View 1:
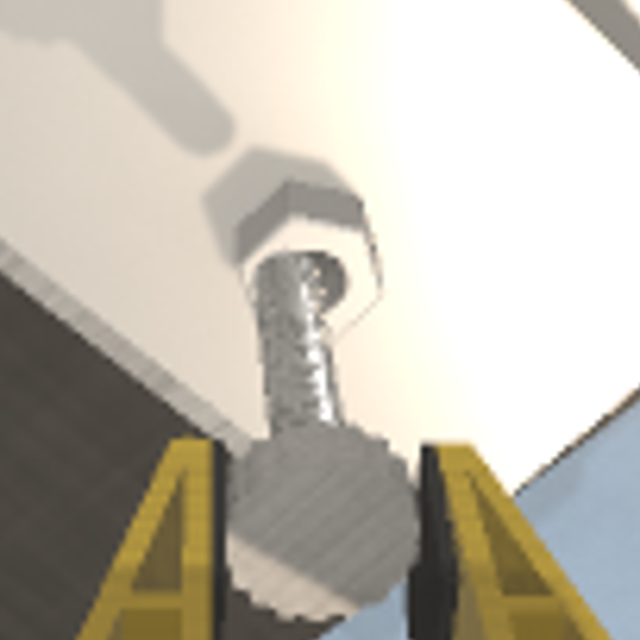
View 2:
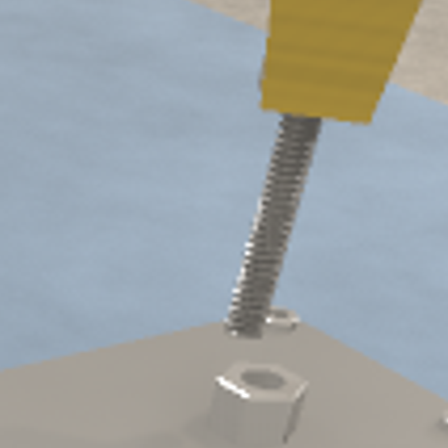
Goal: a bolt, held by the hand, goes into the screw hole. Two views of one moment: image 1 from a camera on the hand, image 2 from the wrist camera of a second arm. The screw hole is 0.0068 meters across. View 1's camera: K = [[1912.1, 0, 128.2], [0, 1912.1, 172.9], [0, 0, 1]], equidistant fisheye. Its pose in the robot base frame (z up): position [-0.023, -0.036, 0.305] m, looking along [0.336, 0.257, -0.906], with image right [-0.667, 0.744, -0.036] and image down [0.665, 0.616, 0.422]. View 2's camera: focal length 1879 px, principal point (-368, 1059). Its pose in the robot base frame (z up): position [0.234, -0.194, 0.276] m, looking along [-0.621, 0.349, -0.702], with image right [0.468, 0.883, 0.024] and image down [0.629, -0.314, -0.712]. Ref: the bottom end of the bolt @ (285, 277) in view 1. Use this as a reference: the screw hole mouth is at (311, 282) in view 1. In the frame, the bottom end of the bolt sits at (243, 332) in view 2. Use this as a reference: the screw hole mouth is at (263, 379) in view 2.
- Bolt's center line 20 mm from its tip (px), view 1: (302, 399)
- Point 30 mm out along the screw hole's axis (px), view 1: (329, 461)
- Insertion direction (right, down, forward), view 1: [0.04, -0.42, 0.91]
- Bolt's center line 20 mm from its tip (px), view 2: (280, 196)
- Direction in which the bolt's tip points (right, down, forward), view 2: [-0.05, 0.73, 0.68]
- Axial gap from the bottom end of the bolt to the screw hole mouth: 7.8 mm
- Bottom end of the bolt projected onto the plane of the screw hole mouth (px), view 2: (230, 381)
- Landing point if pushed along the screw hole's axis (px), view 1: (282, 237)
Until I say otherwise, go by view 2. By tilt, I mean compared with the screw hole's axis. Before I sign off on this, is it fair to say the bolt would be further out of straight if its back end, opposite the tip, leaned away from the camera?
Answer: Yes
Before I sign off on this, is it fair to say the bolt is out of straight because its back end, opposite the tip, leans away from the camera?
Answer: Yes
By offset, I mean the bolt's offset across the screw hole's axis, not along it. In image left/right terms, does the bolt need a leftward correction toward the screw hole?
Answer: No
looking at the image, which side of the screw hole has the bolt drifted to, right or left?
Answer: left
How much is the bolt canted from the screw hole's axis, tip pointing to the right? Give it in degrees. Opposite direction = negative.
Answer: -0.9
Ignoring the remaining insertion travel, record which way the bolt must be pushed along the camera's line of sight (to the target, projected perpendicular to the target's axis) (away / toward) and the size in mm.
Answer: Away, 2.8 mm
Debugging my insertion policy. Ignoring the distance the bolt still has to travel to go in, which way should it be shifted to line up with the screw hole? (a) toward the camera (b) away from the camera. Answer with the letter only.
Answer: b
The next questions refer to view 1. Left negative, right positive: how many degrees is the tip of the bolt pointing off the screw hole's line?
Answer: -1.7°
